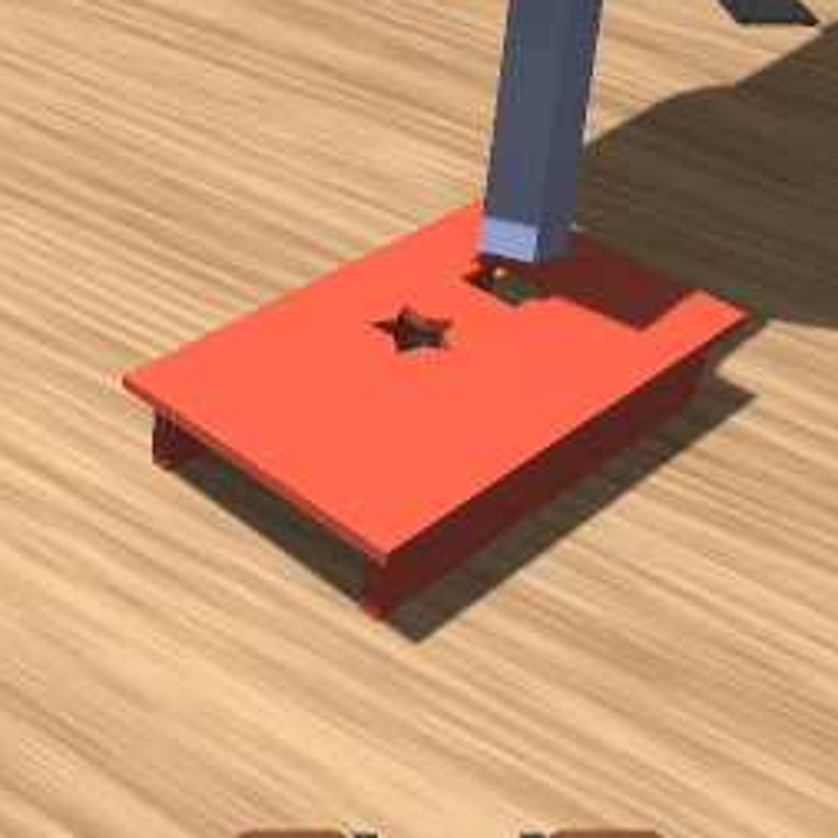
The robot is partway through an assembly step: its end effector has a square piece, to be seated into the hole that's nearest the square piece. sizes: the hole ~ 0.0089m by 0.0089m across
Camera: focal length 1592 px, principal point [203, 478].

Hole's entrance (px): [508, 279]
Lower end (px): [522, 252]
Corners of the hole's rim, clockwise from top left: [461, 277], [501, 255], [554, 282], [514, 305]
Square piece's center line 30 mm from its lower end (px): [553, 18]
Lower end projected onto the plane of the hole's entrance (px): [516, 280]
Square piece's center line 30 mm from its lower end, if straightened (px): [568, 37]

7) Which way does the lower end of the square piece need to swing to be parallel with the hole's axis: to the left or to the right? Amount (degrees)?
Left, 4°

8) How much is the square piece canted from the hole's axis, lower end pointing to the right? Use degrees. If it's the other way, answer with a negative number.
+4

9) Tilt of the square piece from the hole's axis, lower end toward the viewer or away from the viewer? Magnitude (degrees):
Toward, 18°

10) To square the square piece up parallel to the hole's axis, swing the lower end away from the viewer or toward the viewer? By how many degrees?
Away, 18°

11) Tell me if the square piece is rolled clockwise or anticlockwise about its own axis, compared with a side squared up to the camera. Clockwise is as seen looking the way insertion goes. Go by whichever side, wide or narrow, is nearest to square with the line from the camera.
Clockwise
